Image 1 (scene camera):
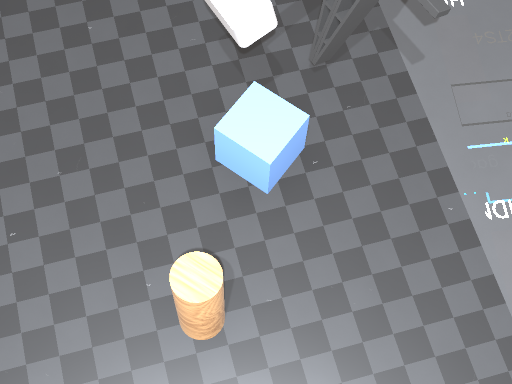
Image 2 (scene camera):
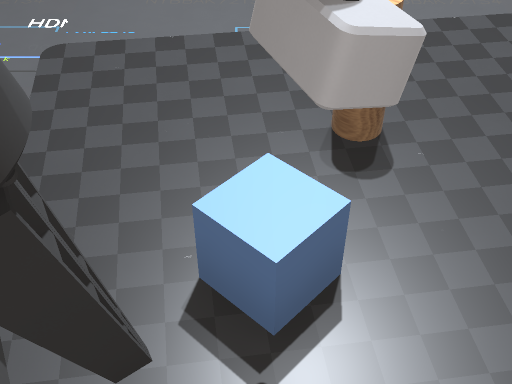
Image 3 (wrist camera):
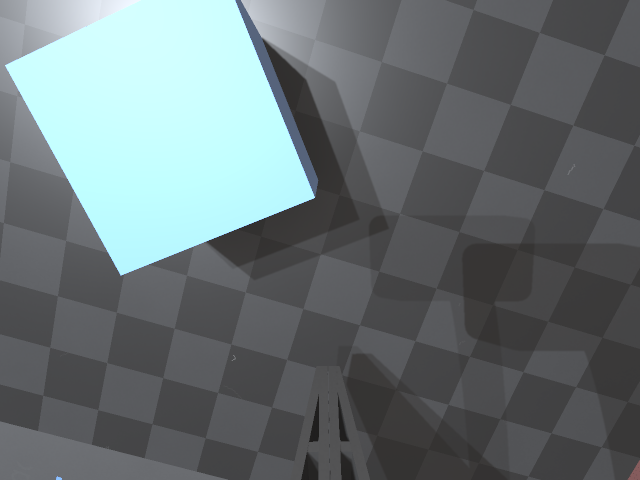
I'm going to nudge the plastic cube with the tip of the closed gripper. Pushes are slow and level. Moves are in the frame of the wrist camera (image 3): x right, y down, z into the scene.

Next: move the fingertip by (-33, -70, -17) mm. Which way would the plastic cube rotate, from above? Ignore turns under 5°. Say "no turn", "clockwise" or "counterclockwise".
no turn

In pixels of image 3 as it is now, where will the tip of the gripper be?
(206, 144)

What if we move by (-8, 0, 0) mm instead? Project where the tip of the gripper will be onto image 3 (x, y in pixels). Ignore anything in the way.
(304, 382)

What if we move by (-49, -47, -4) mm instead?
(166, 233)
